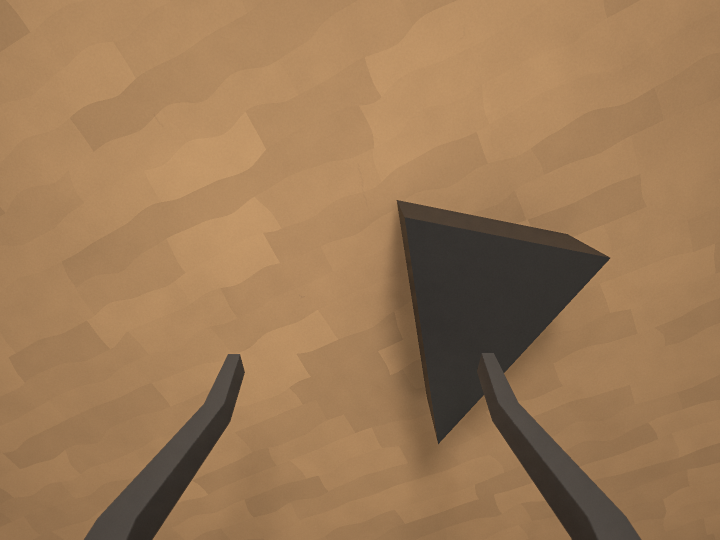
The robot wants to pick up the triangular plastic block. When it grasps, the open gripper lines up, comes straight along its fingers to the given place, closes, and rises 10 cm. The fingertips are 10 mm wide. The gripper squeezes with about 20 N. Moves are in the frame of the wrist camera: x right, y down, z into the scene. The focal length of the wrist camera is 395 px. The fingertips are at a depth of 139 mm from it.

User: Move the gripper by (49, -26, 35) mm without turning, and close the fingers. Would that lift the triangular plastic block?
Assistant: Yes.
